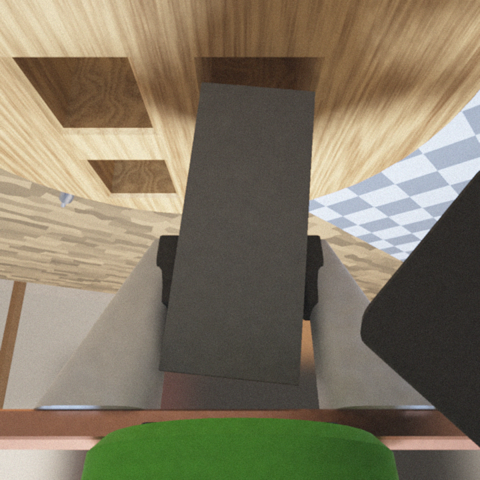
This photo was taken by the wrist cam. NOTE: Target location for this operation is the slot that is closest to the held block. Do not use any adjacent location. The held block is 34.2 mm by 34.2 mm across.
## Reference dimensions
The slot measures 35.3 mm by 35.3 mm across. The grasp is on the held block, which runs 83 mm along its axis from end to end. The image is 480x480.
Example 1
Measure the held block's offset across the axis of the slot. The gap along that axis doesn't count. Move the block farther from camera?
No

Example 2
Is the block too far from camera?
Yes

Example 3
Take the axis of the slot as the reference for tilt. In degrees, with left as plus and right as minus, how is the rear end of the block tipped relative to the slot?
+6°

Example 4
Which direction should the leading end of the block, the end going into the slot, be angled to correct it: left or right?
left

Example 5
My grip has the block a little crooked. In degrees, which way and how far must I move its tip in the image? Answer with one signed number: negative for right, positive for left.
6°

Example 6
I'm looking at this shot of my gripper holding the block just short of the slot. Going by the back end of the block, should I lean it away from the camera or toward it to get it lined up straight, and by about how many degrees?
Toward the camera, 3°
